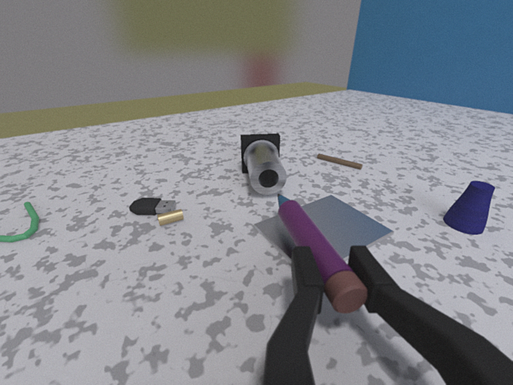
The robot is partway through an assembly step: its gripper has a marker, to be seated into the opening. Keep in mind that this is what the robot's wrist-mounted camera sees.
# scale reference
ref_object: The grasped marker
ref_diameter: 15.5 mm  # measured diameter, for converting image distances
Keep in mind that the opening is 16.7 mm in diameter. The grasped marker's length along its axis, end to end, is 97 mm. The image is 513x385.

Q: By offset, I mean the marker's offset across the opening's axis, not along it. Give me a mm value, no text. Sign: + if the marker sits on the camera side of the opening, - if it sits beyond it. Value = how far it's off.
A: -1.6

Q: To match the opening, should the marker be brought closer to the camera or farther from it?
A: Closer

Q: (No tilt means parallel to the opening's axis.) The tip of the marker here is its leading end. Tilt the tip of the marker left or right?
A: Right

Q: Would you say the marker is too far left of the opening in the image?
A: No

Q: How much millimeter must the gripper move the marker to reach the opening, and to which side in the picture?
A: 3.0 mm to the left
